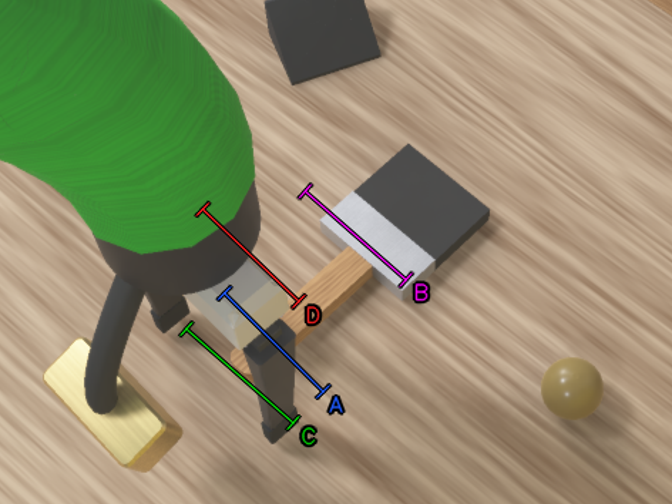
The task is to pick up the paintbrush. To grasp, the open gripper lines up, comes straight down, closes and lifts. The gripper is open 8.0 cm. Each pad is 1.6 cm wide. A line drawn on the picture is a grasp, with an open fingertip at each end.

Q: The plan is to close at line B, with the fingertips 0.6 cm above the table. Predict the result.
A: A finger hits the paintbrush on the way in.
